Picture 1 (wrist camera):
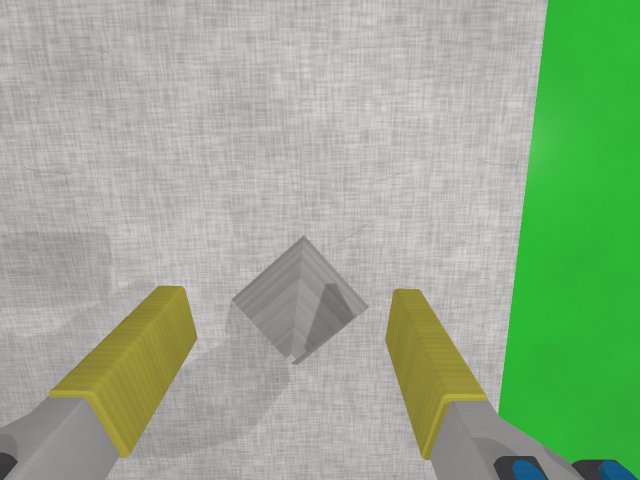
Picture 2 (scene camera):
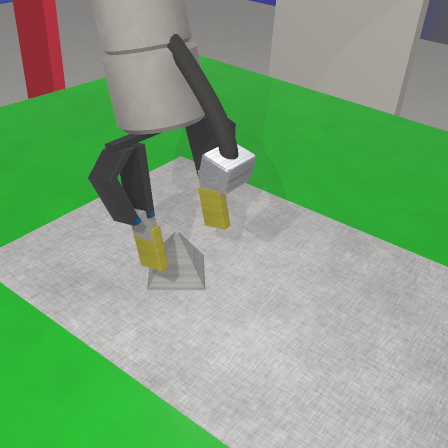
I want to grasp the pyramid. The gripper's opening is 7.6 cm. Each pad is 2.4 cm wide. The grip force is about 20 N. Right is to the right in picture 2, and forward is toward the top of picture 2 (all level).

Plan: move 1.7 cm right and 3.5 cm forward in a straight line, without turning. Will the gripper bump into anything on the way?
Yes
